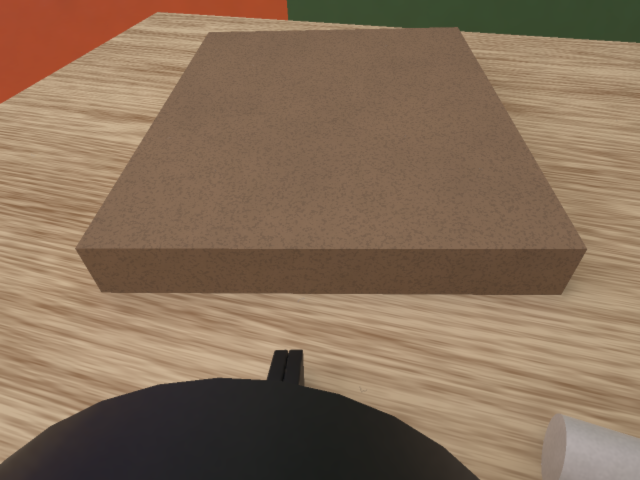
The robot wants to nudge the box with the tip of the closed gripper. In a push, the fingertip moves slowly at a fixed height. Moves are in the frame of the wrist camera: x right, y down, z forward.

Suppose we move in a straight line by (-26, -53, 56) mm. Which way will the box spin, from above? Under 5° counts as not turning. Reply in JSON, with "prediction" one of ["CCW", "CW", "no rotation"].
{"prediction": "CW"}

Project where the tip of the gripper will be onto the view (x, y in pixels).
(233, 192)

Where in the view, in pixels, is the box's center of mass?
(329, 122)

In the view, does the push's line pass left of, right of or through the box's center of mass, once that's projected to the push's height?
Left of it
